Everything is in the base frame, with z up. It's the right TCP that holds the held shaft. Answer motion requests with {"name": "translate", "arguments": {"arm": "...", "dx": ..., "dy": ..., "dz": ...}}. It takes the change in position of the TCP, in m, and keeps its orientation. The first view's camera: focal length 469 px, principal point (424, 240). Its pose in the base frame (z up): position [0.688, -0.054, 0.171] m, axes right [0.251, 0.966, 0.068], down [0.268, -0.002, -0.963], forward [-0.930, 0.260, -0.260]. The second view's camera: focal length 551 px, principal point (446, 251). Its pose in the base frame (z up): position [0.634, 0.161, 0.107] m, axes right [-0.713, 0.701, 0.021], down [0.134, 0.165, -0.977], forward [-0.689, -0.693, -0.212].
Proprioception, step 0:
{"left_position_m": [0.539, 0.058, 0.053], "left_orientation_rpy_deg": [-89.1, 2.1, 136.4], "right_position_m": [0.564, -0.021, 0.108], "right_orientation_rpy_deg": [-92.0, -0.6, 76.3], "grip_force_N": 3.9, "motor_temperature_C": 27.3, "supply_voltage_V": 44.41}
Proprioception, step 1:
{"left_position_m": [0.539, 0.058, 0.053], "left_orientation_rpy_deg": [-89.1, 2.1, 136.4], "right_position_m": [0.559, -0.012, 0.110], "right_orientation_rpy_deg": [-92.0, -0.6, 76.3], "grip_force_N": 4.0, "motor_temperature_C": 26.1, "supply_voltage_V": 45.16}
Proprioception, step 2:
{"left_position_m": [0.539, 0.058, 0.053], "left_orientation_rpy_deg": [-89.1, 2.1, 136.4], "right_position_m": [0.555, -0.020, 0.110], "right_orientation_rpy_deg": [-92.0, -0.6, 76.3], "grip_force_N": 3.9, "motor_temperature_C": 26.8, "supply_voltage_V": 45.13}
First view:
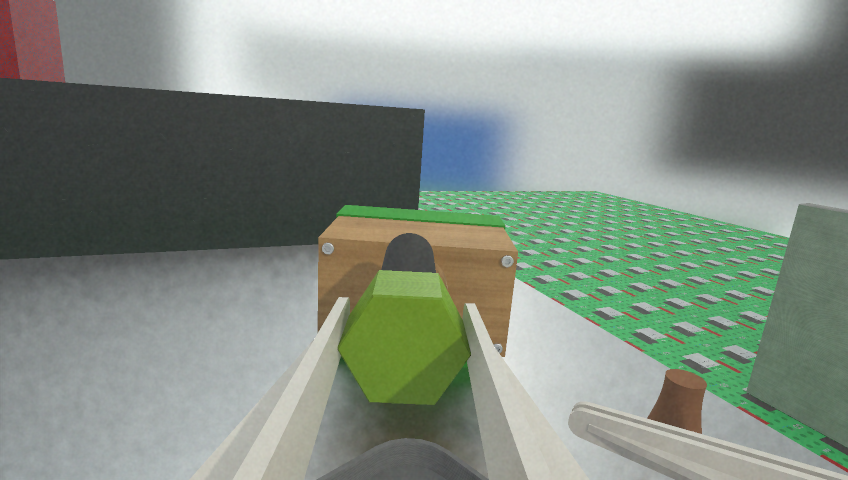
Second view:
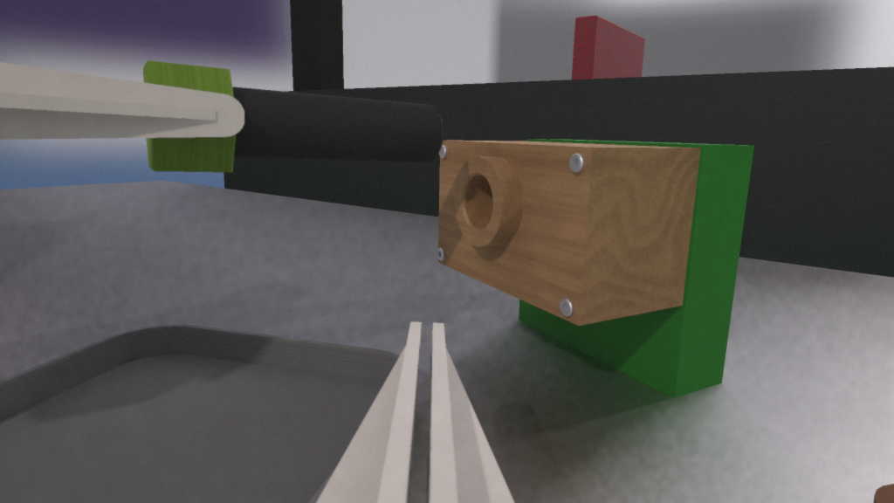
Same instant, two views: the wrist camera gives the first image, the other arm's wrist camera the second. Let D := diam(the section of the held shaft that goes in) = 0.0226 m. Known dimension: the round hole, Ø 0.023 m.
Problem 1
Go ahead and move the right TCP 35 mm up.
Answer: {"name": "translate", "arguments": {"arm": "right", "dx": 0.000, "dy": 0.000, "dz": 0.035}}
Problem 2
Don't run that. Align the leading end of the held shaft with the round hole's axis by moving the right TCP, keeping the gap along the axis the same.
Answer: {"name": "translate", "arguments": {"arm": "right", "dx": 0.001, "dy": 0.002, "dz": -0.028}}
